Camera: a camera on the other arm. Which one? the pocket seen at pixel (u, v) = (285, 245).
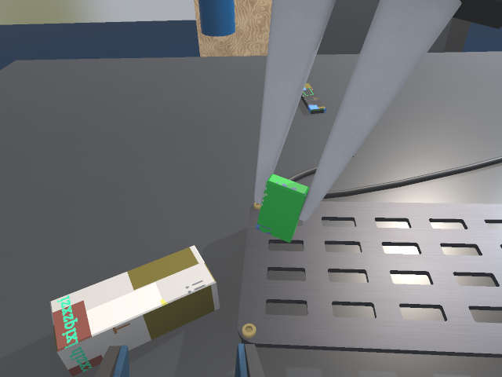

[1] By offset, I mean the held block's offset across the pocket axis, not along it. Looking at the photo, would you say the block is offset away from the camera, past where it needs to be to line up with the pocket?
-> No
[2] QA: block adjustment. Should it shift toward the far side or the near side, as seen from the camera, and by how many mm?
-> Far side, 15 mm
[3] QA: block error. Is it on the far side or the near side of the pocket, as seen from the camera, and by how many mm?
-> Near side, 15 mm
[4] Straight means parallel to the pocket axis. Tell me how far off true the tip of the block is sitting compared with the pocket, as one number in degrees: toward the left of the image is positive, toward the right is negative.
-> 11°
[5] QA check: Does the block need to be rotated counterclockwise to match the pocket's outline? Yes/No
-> Yes
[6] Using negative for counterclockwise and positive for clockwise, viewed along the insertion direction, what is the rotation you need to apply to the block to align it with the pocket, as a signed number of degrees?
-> -18°
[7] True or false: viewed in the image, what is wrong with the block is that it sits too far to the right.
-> False
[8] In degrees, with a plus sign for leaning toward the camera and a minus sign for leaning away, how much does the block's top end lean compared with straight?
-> +3°
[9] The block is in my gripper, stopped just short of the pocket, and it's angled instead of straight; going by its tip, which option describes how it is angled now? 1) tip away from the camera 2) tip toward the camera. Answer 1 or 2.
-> 1
